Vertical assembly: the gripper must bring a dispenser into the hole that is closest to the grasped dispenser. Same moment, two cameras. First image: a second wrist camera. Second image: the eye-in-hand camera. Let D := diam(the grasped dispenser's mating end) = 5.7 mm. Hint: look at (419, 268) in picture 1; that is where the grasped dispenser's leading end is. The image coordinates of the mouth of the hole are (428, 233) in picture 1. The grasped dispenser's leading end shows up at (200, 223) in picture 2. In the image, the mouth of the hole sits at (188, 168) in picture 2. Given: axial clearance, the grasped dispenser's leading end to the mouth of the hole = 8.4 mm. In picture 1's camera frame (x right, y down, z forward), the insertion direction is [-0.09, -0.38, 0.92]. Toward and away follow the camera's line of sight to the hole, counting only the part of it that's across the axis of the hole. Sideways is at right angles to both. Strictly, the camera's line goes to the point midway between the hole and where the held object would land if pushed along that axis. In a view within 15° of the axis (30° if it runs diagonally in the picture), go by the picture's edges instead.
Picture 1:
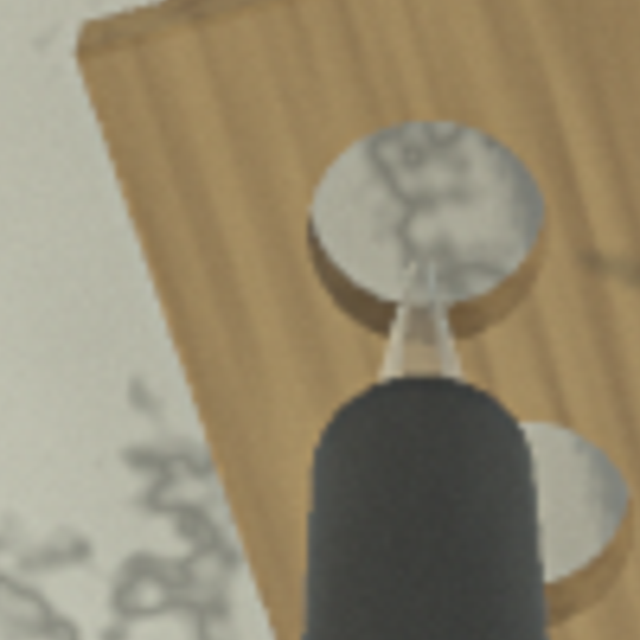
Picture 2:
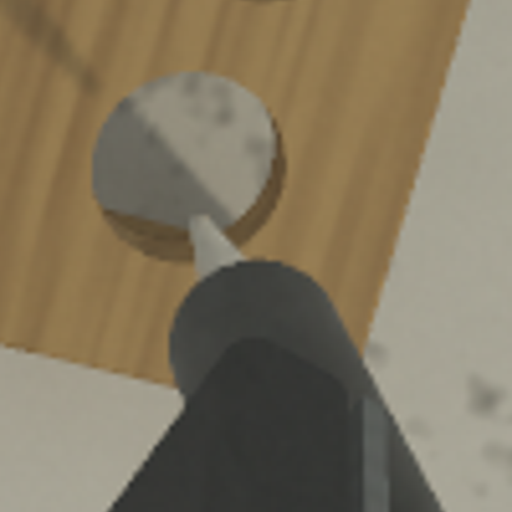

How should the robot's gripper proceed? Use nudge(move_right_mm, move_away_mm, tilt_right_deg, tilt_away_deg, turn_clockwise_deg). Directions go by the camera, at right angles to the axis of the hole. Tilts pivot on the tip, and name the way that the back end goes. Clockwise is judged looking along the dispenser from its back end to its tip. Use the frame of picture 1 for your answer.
nudge(0.5, 1.4, 0, 1, 0)
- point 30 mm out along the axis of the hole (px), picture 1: (433, 475)
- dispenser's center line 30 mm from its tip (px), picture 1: (423, 521)
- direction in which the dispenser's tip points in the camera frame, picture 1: [-0.09, -0.37, 0.92]
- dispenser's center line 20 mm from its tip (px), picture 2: (242, 316)
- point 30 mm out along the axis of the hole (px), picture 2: (254, 295)
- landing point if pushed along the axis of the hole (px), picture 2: (184, 190)
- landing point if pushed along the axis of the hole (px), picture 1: (418, 208)
